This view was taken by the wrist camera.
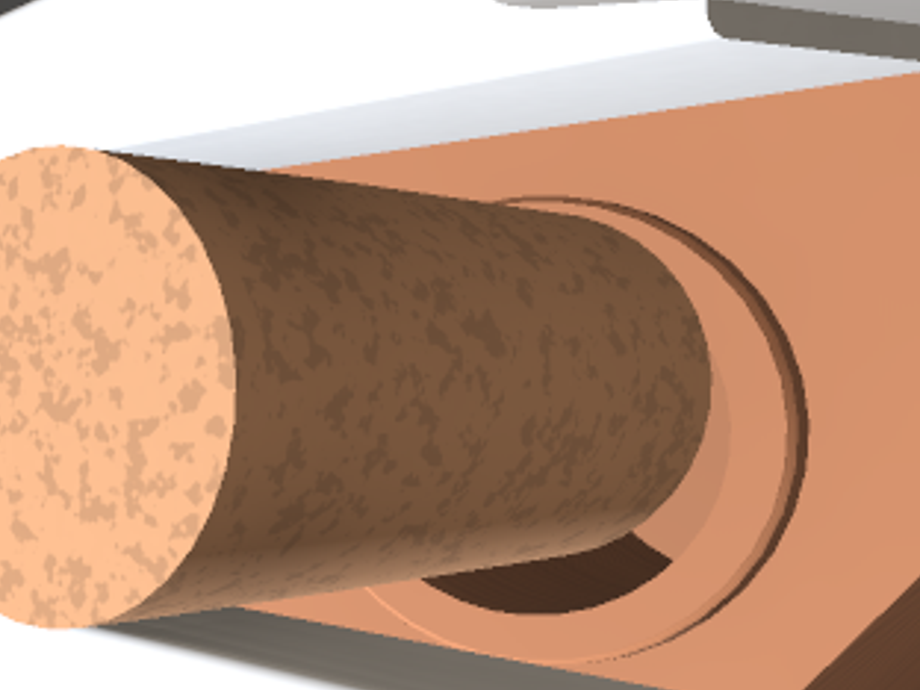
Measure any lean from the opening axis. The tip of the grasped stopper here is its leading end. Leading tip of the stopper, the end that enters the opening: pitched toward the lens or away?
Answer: Toward the lens

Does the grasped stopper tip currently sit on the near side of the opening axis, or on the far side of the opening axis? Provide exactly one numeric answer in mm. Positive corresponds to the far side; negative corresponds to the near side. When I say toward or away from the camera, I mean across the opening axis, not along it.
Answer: -2.4

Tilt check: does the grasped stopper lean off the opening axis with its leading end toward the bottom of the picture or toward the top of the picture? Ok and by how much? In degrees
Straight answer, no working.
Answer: Up, 1.0 deg
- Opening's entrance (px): [518, 430]
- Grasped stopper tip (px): [529, 384]
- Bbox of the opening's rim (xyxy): [340, 246, 730, 614]
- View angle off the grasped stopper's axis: 32.3 deg
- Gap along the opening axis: 4.3 mm
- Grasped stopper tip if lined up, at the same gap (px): [486, 430]
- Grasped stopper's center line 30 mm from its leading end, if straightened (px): [256, 376]
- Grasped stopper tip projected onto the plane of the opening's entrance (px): [561, 385]
